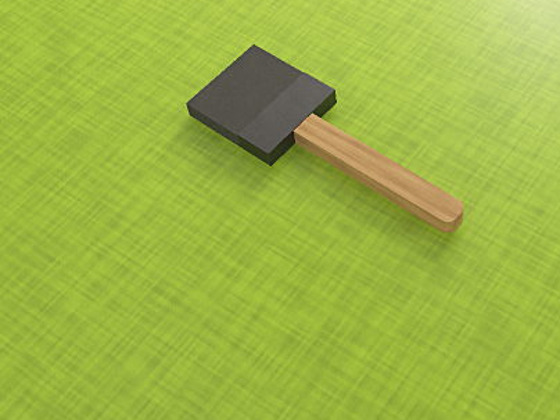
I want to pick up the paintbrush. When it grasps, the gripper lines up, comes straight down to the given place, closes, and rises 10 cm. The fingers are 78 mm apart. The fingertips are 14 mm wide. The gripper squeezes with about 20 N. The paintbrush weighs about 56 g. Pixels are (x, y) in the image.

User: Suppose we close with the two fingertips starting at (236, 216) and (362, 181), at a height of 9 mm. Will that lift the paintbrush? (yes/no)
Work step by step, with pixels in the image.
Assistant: Way in: a finger hits the paintbrush at (360, 169).
Answer: no
